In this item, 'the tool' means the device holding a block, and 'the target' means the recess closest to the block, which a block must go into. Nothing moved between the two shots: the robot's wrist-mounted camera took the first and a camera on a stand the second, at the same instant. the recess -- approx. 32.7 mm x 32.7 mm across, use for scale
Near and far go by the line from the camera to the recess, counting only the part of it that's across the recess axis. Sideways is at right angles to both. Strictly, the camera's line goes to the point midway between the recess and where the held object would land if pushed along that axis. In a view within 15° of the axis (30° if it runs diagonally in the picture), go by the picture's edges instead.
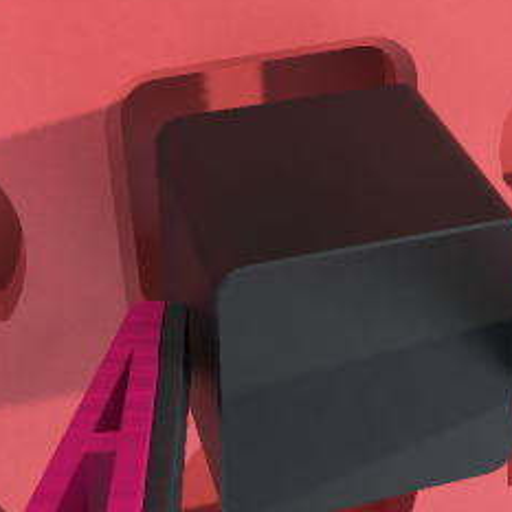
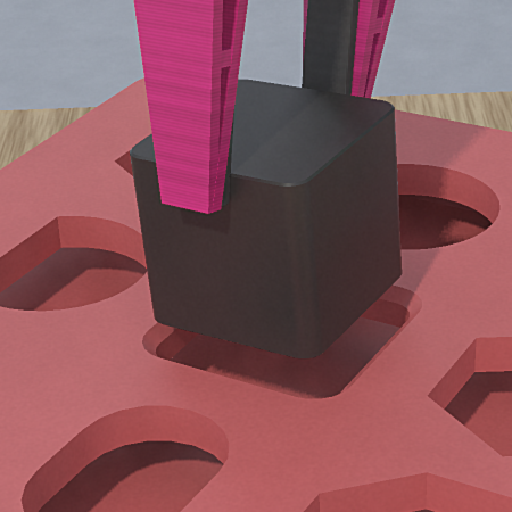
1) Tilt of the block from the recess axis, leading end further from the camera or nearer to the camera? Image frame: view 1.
Nearer
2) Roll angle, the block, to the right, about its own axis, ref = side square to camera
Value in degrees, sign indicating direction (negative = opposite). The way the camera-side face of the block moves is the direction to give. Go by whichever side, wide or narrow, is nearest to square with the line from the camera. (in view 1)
22
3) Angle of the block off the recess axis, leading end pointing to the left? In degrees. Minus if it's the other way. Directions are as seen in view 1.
0
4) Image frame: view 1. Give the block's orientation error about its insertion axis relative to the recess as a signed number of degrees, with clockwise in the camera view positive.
2°
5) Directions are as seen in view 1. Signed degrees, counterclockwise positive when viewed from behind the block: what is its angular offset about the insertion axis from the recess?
-2
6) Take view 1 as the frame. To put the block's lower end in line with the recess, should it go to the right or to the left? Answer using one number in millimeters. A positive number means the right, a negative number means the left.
-1.1
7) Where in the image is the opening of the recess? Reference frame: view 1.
[272, 195]
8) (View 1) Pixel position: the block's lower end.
[293, 217]
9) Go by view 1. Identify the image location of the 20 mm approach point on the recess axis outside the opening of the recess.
[317, 287]
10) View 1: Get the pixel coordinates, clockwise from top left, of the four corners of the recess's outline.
[118, 92], [400, 46], [408, 286], [147, 340]
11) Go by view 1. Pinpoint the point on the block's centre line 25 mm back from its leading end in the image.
[363, 353]
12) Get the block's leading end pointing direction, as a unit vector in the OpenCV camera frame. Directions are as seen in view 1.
[-0.30, -0.38, 0.88]
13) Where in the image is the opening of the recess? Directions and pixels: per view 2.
[283, 321]
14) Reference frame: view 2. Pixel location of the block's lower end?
[279, 295]
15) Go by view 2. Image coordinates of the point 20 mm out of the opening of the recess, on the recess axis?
[280, 211]
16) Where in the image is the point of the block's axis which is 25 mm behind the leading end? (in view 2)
[265, 152]
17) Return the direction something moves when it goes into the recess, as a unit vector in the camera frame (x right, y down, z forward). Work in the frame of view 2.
[0.04, 0.82, 0.56]
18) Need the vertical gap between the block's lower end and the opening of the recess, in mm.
5.4 mm
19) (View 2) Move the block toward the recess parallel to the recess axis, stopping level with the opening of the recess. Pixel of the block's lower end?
[280, 324]
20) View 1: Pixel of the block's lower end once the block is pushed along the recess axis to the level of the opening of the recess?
[281, 194]
